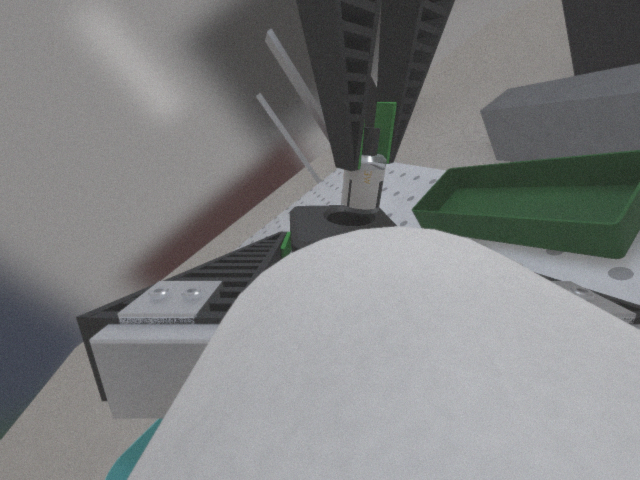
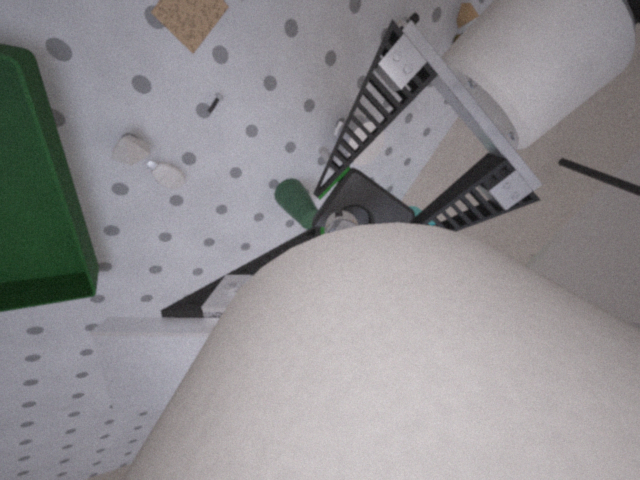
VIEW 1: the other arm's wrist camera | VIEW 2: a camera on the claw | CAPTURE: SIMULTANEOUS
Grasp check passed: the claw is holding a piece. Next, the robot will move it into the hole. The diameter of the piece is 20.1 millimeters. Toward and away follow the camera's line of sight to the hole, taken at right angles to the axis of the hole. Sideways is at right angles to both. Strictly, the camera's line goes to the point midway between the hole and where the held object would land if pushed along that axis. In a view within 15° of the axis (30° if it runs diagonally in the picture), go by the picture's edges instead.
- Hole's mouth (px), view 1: [348, 215]
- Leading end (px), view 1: [359, 211]
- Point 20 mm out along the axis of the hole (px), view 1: [351, 176]
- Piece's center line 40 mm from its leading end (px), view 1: [369, 130]
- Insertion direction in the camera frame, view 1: [-0.02, 0.89, 0.45]
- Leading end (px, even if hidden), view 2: [341, 225]
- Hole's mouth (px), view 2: [353, 225]
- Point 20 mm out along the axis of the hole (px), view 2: [357, 234]
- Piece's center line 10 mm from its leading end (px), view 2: [341, 229]
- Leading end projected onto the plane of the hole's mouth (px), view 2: [341, 225]
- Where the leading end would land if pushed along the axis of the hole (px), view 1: [359, 212]
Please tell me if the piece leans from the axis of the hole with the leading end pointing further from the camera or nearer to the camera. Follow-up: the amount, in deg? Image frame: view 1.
Nearer, 2°
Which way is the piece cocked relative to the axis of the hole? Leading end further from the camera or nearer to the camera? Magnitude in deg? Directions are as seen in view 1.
Nearer, 2°
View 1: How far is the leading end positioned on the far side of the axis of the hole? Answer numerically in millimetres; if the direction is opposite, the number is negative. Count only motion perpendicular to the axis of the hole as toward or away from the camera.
+6.1
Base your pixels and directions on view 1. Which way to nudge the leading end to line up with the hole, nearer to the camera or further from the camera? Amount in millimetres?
Nearer, 6.1 mm
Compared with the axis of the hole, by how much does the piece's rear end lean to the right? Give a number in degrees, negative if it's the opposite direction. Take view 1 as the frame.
+2
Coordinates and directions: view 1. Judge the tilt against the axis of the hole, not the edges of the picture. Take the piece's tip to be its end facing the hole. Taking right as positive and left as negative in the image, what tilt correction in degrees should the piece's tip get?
2°
